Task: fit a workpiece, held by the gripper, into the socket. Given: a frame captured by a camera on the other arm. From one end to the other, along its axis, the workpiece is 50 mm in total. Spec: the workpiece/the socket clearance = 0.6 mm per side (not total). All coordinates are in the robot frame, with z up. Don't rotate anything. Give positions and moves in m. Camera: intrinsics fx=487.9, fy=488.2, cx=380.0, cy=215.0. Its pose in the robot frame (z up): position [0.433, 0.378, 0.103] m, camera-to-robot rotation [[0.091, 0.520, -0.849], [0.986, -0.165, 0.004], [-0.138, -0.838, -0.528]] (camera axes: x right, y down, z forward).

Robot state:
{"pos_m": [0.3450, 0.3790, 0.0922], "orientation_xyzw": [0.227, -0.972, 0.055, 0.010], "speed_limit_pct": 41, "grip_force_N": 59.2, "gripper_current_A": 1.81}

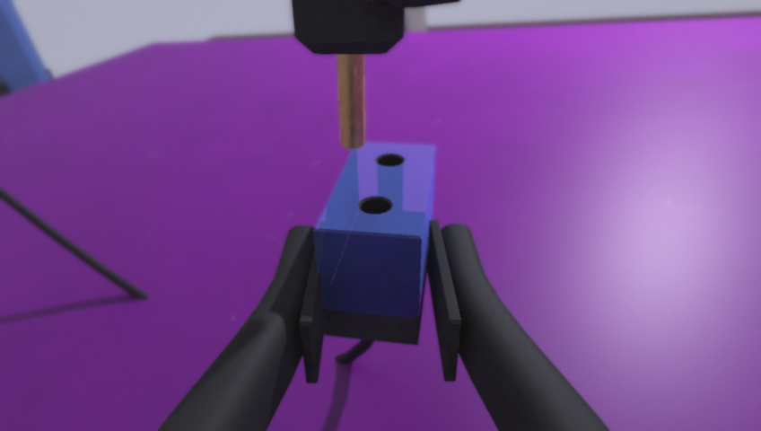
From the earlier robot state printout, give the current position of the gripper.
[0.3450, 0.3790, 0.0922]
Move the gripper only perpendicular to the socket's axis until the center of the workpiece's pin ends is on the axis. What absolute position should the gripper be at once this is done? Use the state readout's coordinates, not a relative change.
[0.3486, 0.3843, 0.0915]
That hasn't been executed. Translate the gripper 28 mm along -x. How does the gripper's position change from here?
[-0.0280, 0.0000, 0.0000]
